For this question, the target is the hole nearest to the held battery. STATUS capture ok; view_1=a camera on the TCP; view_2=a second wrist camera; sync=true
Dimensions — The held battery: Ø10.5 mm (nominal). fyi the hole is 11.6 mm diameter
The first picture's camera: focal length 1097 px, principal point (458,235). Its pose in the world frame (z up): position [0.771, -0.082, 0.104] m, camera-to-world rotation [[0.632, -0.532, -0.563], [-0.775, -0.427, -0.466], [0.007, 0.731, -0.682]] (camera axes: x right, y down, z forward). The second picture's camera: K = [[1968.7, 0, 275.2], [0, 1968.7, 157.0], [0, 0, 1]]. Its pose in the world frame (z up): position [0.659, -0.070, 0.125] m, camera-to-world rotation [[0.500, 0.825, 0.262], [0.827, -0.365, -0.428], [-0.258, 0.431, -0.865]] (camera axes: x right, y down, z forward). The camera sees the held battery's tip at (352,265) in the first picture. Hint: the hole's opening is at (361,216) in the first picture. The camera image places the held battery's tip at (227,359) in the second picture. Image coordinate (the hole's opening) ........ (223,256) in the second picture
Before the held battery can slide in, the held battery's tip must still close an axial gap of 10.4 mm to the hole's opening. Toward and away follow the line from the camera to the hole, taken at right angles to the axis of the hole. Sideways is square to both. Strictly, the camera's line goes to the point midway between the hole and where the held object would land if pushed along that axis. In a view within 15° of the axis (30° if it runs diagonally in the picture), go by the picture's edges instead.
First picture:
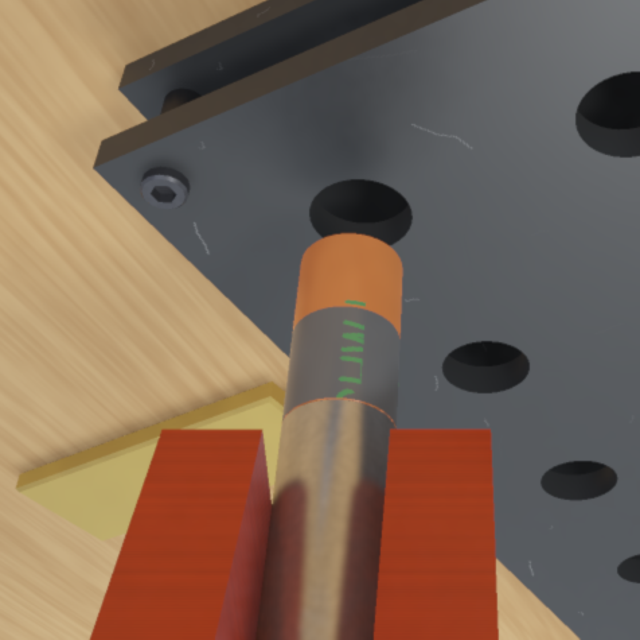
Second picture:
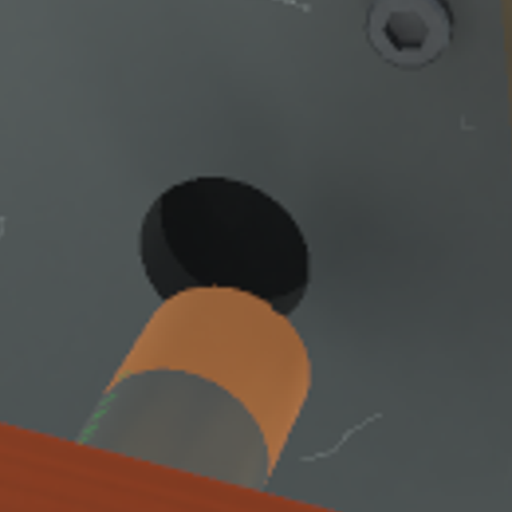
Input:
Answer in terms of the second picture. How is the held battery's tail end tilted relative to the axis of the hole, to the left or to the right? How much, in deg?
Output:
0 deg

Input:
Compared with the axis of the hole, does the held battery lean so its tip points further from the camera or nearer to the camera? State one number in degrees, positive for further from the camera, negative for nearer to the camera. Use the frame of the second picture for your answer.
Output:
0
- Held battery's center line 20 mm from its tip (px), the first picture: (339,429)
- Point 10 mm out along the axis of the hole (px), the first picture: (355,284)
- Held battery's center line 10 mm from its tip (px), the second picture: (178,451)
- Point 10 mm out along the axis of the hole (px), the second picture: (177,334)
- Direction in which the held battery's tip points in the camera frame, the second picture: [0.26, -0.43, 0.86]
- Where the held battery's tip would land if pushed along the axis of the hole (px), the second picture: (271,276)
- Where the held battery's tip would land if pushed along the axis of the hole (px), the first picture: (357,194)

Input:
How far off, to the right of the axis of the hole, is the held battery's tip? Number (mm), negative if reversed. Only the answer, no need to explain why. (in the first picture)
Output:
-1
